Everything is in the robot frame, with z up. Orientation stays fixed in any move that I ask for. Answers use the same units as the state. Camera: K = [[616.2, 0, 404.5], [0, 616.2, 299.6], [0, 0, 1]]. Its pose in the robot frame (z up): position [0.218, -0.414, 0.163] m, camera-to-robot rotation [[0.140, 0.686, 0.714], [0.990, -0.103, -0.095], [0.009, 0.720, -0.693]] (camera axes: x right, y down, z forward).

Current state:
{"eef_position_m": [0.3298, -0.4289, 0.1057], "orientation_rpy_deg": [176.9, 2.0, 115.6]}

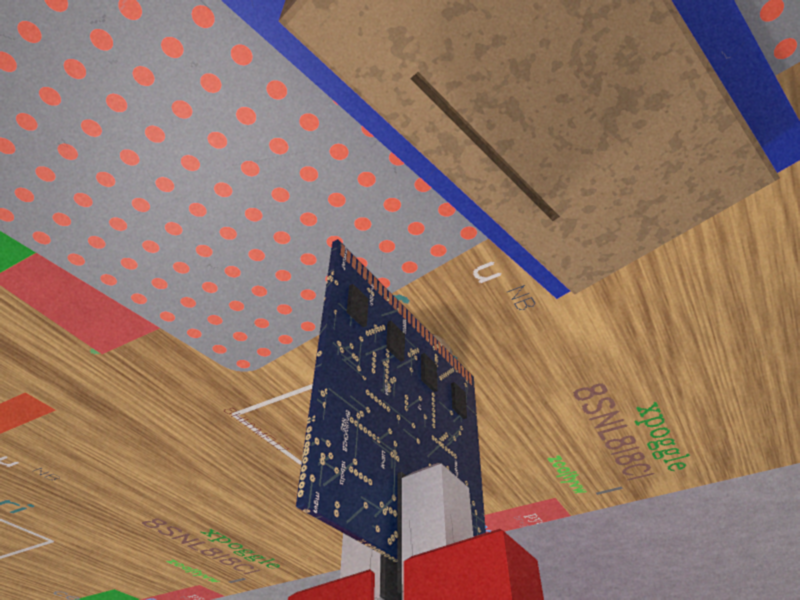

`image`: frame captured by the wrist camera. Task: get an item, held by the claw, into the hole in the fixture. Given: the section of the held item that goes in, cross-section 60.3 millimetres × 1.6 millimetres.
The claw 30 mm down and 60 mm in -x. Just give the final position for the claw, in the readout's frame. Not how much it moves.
[0.2698, -0.4289, 0.0757]
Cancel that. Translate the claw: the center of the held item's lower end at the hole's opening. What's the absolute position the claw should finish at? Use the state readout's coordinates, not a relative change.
[0.3126, -0.4042, 0.0657]
